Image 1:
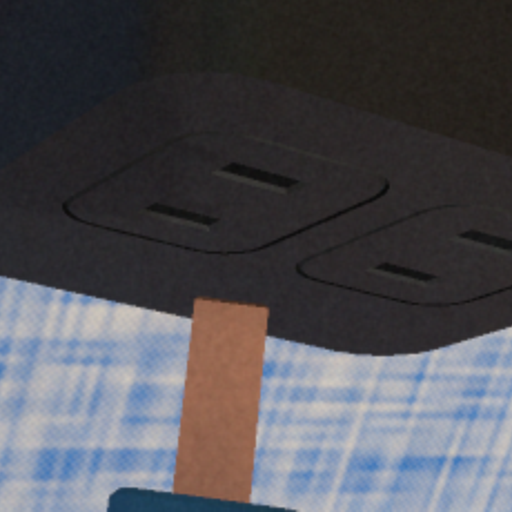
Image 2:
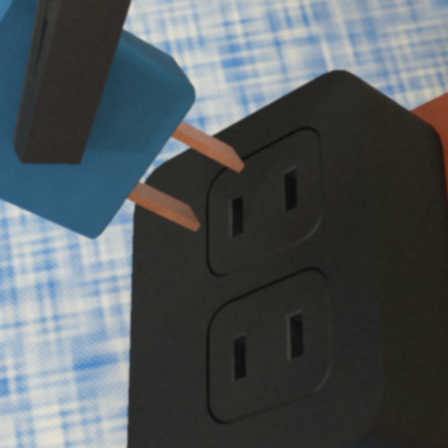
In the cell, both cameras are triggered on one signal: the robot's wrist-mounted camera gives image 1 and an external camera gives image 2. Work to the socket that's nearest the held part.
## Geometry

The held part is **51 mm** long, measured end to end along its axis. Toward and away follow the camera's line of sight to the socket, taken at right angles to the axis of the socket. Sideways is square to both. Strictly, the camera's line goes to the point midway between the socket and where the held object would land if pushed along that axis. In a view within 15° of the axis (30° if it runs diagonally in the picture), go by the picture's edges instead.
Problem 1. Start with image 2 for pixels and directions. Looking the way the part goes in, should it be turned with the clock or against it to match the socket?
With it
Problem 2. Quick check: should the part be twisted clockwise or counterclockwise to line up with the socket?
clockwise
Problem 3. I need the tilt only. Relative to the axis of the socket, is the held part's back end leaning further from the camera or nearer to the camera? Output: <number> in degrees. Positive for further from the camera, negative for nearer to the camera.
5
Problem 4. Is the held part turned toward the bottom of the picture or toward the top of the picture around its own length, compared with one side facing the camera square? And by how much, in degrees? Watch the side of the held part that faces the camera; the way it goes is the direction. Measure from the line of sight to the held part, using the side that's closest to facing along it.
18° down
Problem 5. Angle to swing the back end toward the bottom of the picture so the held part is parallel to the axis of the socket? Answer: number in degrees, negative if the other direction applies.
0
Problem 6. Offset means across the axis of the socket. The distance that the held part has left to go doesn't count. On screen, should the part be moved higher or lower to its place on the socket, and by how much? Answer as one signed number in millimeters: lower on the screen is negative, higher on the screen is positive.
+2 mm
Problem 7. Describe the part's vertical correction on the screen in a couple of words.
Move it up
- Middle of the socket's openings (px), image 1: [220, 198]
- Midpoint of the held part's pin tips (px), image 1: [229, 320]
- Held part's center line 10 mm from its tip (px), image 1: [217, 434]
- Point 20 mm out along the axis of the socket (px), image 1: [215, 419]
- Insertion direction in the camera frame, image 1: [0.05, -0.88, 0.48]
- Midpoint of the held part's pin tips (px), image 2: [215, 190]
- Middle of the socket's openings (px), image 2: [262, 202]
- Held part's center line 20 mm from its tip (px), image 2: [120, 142]
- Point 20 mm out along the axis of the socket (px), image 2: [179, 159]
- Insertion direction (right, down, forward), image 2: [0.70, 0.31, 0.64]
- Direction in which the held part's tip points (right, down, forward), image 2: [0.75, 0.34, 0.57]
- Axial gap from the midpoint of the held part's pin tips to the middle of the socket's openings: 11 mm
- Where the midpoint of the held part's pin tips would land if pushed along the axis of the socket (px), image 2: [259, 212]
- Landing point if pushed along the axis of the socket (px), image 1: [231, 205]
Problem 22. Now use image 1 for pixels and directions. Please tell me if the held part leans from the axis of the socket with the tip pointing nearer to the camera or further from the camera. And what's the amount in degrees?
1° nearer
